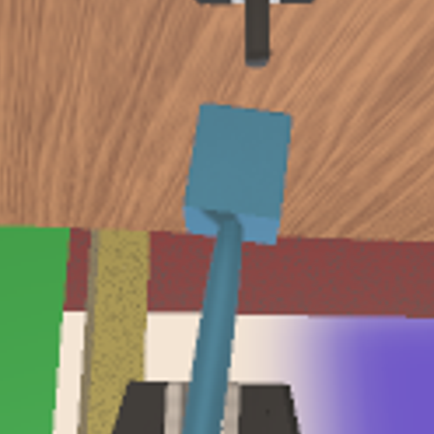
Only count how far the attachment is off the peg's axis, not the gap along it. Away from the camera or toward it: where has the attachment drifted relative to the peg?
Away from it
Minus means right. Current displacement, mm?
1.6 mm
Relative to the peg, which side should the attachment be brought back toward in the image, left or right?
Right
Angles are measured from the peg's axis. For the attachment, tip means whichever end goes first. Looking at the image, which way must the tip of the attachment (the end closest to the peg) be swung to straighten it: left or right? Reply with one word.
left
